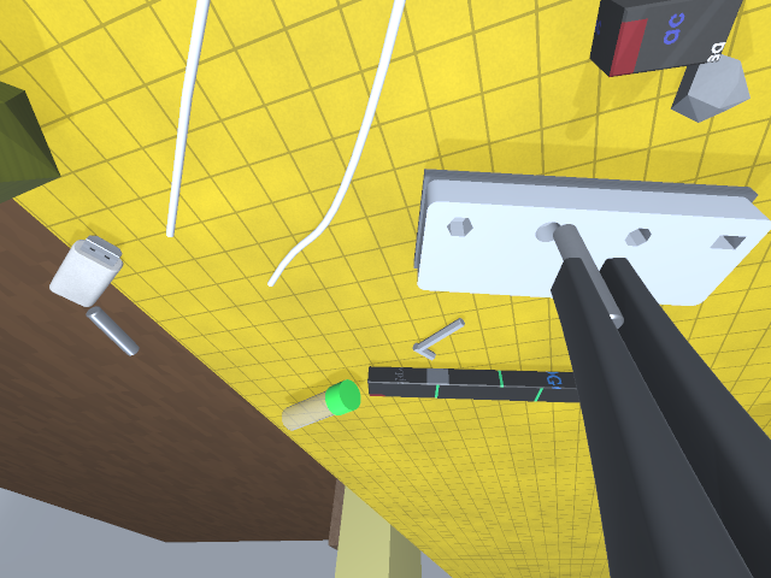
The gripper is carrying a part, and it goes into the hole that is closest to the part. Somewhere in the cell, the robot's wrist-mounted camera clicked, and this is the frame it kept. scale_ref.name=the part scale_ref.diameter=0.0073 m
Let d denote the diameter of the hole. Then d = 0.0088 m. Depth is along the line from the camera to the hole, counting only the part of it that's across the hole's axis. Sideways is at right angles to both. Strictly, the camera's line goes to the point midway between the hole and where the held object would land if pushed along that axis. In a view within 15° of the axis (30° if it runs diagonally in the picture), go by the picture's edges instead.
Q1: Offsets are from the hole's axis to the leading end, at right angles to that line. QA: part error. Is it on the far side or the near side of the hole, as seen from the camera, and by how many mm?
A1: Near side, 6.7 mm

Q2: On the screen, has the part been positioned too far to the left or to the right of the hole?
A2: It has been positioned too far to the right.

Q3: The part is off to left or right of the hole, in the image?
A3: Right
